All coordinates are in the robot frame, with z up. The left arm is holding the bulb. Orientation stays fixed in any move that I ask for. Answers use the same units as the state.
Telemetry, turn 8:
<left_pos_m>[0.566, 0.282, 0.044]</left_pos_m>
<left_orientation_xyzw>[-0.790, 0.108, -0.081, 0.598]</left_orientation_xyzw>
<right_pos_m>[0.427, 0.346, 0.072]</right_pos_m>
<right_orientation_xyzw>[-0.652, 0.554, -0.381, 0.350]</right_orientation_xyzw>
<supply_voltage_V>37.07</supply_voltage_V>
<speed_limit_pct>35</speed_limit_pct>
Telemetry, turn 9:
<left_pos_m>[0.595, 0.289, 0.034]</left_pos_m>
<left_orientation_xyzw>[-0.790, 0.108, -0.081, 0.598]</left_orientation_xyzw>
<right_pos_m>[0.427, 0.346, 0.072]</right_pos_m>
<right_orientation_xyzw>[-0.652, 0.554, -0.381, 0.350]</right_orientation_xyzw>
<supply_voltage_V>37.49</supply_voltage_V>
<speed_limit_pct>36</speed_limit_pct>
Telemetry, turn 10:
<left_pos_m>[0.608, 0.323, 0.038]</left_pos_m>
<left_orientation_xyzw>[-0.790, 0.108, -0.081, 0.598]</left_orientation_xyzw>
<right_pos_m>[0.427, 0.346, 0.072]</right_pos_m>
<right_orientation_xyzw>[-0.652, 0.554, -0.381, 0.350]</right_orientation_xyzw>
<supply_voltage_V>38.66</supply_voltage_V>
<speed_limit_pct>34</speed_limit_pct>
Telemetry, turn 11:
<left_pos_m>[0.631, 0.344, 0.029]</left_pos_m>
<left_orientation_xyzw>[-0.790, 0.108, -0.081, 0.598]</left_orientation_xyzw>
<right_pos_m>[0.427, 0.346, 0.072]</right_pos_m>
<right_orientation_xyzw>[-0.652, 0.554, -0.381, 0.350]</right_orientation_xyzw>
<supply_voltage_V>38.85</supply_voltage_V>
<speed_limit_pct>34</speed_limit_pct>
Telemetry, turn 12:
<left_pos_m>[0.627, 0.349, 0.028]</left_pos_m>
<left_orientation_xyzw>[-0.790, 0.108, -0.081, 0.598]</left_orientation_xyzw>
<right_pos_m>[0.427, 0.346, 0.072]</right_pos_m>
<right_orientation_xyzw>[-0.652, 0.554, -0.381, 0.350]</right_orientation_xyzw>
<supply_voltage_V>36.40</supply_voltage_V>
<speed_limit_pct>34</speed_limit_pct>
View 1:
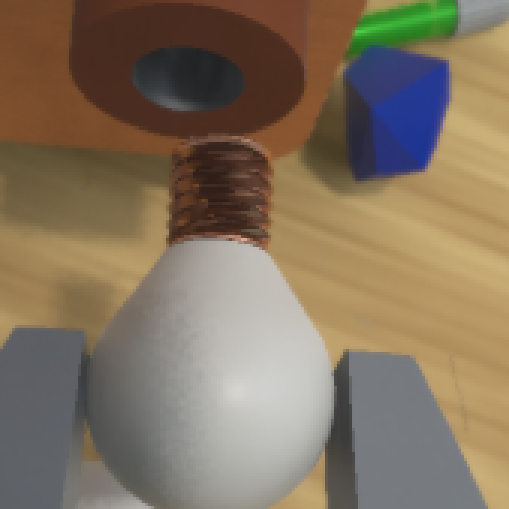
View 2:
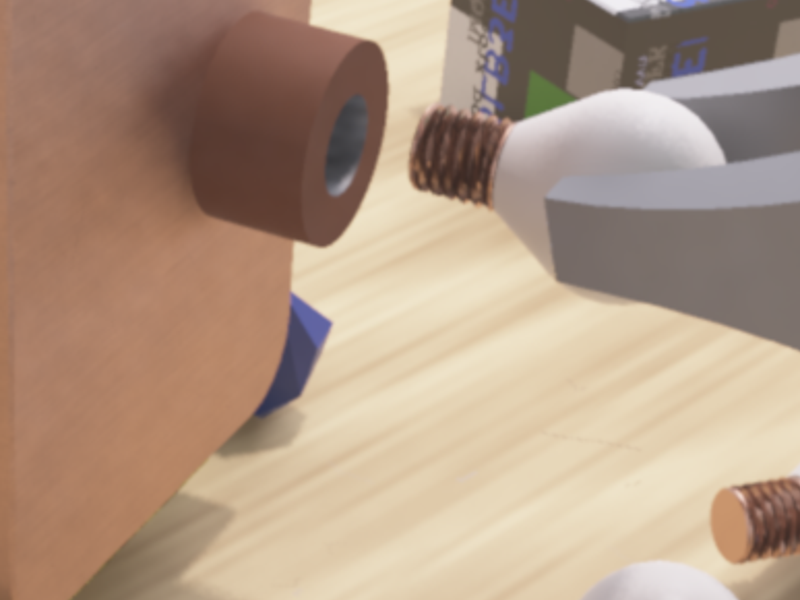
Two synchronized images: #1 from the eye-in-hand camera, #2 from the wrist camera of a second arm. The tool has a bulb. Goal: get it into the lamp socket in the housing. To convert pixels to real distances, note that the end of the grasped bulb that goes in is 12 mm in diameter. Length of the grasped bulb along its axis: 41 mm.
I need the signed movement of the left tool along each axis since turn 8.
[0.061, 0.067, -0.016]

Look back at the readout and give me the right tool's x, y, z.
[0.427, 0.346, 0.072]

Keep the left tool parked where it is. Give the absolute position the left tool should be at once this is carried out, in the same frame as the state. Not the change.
[0.627, 0.349, 0.028]
